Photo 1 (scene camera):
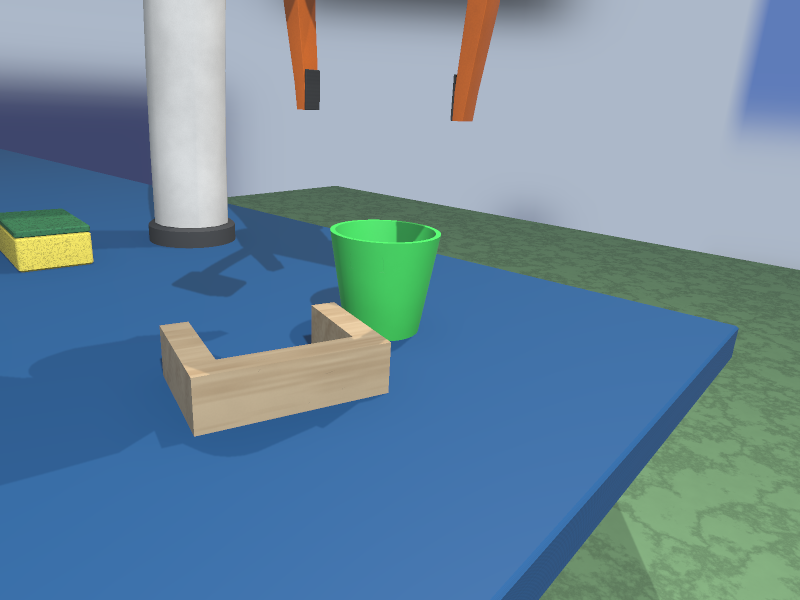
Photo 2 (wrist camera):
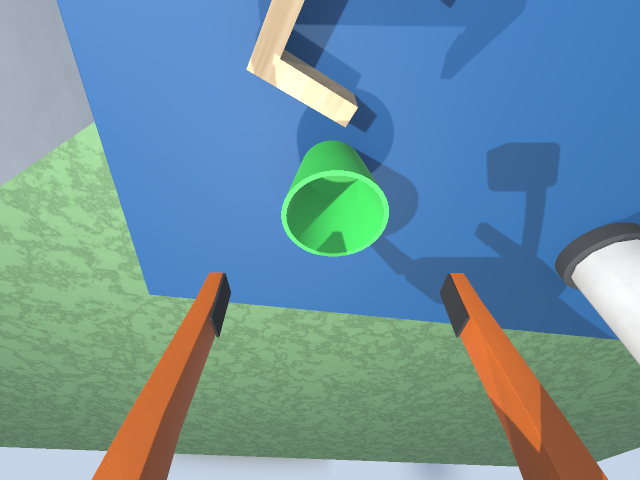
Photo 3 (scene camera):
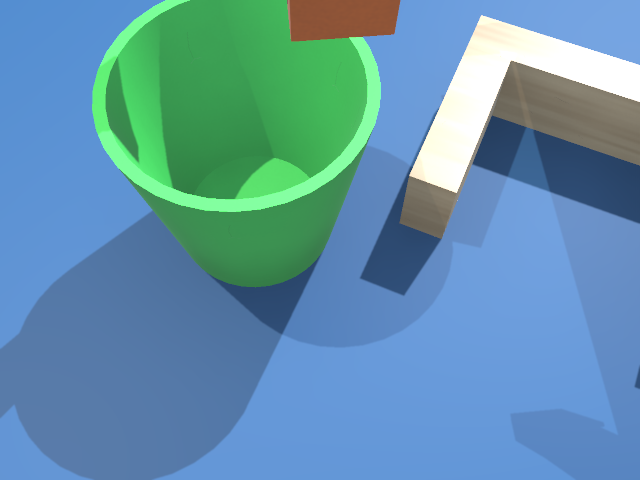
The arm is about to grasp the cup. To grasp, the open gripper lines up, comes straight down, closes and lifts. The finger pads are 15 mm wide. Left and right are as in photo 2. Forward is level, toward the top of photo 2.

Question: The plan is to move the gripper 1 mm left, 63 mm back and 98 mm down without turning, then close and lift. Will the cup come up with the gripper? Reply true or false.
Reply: false

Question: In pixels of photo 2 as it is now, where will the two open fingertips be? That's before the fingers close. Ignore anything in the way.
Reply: (266, 243) and (387, 243)

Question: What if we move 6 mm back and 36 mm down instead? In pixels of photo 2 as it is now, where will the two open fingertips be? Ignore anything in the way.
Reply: (243, 242) and (421, 242)

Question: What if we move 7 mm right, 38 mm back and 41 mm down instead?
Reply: (264, 272) and (420, 272)
